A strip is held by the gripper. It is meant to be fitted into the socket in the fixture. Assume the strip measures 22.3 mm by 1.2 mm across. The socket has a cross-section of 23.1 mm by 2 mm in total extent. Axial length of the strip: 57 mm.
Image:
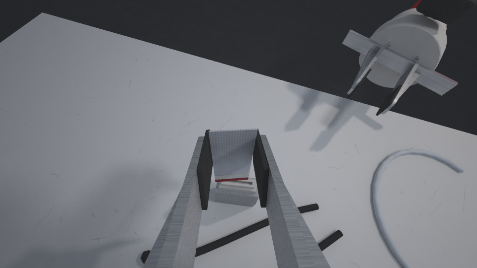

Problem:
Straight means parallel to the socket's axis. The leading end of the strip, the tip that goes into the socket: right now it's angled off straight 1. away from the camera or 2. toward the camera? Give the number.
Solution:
2
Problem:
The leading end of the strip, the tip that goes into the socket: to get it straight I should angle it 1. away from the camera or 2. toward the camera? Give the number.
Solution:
1
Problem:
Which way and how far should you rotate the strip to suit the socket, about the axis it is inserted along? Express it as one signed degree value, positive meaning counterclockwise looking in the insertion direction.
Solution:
-11°
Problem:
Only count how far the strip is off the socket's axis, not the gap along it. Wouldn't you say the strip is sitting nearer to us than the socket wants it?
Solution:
Yes
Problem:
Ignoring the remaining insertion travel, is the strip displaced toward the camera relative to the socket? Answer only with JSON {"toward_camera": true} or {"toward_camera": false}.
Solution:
{"toward_camera": true}
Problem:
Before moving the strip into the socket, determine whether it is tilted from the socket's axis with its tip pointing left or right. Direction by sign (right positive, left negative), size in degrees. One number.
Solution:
-2
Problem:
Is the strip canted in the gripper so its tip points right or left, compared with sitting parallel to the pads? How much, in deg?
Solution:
2° left
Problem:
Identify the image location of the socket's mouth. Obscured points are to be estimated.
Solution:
(238, 181)
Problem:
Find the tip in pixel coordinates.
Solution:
(231, 180)
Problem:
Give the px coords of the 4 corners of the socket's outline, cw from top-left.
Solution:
(224, 179), (252, 182), (252, 184), (223, 181)
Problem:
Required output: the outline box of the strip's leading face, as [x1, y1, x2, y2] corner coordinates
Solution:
[215, 178, 248, 182]
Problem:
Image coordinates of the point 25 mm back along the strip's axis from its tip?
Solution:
(232, 162)
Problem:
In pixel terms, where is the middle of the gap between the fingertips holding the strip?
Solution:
(232, 146)
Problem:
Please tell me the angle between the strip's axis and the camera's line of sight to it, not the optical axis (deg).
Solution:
23
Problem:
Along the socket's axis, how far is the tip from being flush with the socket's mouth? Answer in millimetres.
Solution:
Hard to tell at this size: probably 17 to 35 mm. A closer look would settle it.
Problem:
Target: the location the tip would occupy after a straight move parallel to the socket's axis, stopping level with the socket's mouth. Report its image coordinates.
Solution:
(232, 190)
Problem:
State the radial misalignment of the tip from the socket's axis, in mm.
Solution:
8.2
